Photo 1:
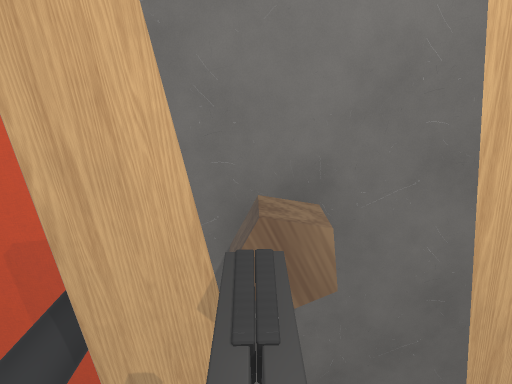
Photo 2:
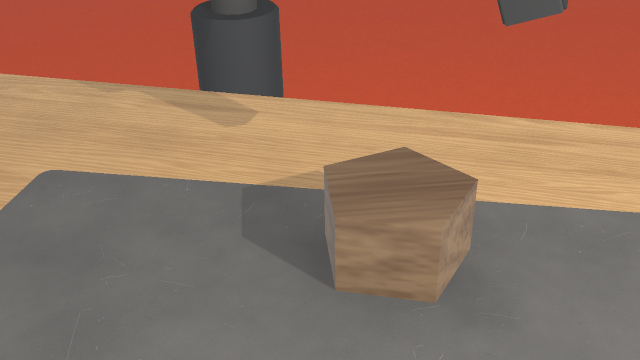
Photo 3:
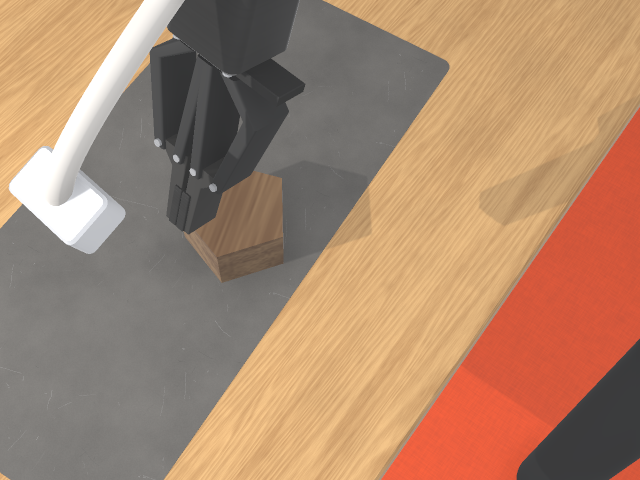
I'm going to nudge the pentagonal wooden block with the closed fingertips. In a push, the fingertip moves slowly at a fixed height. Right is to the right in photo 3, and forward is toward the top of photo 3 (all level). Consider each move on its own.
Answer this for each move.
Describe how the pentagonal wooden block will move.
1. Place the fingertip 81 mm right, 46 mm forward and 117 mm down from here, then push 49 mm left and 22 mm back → It slides, and turns clockwise by about 30° (seen from above).
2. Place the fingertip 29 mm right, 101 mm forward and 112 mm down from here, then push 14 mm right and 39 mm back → It slides, and turns clockwise by about 35° (seen from above).
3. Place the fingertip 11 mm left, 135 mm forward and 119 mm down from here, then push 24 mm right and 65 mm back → It slides along with almost no turn.
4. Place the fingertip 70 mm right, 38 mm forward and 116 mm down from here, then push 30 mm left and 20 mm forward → It slides, and turns counterclockwise by about 10° (seen from above).
